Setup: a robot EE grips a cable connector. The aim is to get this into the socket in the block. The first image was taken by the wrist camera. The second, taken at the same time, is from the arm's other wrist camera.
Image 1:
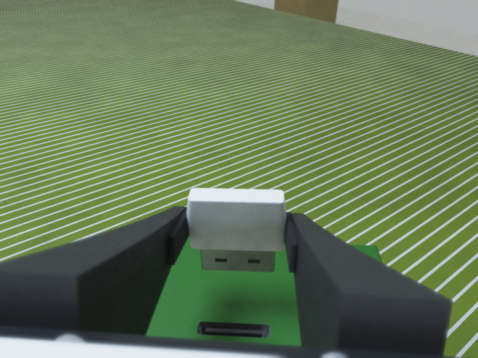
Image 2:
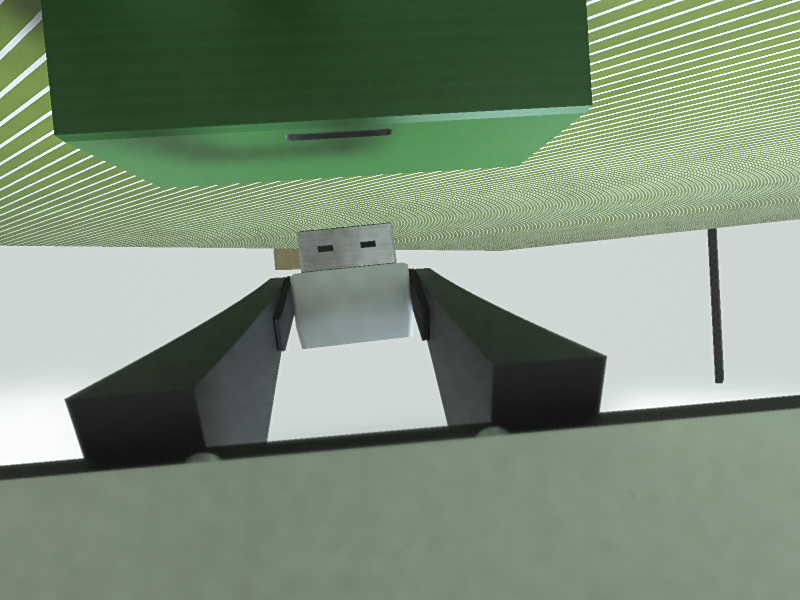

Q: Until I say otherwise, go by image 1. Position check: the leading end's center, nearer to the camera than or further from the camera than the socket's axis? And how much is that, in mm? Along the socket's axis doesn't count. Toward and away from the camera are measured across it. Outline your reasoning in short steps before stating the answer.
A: Image 1: leading end at (238, 266), socket at (233, 329)
Image 2: leading end at (344, 227), socket at (339, 134)
Let g be the gap along the axis, d the offset away from image 1's camera, and s the offset to the right in image 1
s ≈ 1.3 mm
In image 1 it looks 21.3 mm out along the axis: 0.6 g + 0.8 d - 0.01 s = 21.3
In image 2 it looks 24.2 mm out along the axis: 0.96 g + 0.28 d + 0.02 s = 24.2
Solving: g = 22.3 mm, d = 9.9 mm
Answer: 9.9 mm further
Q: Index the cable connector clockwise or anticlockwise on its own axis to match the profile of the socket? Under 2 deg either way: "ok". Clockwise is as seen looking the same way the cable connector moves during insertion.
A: ok
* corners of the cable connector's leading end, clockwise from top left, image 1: (203, 260), (274, 262), (274, 272), (201, 270)
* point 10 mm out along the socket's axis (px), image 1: (234, 311)
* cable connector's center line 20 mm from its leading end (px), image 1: (237, 223)
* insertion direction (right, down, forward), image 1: [-0.02, 0.84, 0.54]
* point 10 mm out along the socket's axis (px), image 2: (342, 174)
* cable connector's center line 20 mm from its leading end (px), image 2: (353, 300)
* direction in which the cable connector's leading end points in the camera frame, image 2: [-0.11, -0.99, -0.03]
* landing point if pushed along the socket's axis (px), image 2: (338, 145)
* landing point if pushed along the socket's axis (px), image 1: (237, 308)
